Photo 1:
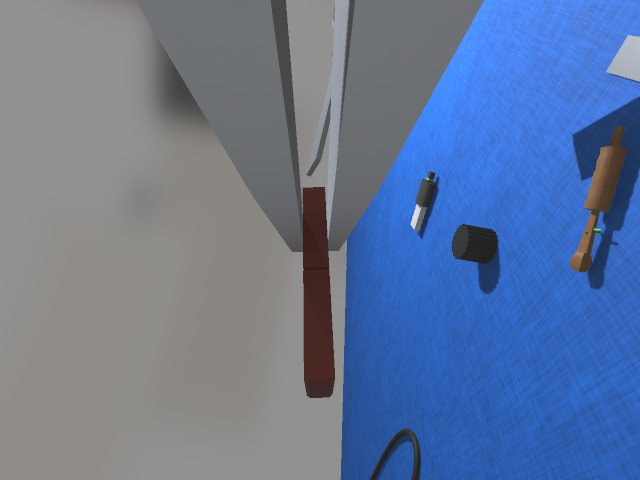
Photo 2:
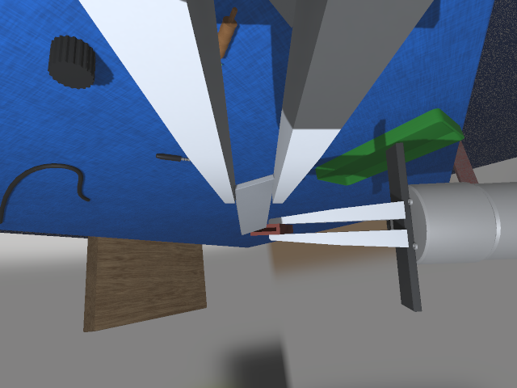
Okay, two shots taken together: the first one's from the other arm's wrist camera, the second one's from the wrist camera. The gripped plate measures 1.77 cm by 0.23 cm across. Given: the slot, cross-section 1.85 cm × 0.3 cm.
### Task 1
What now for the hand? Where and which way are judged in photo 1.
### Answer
Tilt the gripped plate's rear end 14 degrees left and 17 degrees farther from the camera, pivoting on its tip. Twist it 18 degrees clockwise, as seen from its rear end. Shift the gripped plate 2.0 mm closer to the camera. Then push it straight in.

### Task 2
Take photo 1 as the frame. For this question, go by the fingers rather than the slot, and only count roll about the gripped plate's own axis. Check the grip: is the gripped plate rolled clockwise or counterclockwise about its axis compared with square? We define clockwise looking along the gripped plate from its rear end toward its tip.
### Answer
Counterclockwise
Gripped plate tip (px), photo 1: (313, 168)
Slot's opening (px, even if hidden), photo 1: (314, 207)
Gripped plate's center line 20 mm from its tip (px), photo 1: (322, 130)
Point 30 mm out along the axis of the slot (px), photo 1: (312, 155)
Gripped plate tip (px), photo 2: (253, 229)
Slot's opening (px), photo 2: (264, 229)
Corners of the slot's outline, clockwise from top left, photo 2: (253, 228), (276, 227), (276, 231), (253, 232)
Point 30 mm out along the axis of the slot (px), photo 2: (253, 229)
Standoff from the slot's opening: 23.9 mm
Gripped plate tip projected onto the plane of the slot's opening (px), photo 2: (262, 229)
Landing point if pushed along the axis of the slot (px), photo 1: (314, 210)
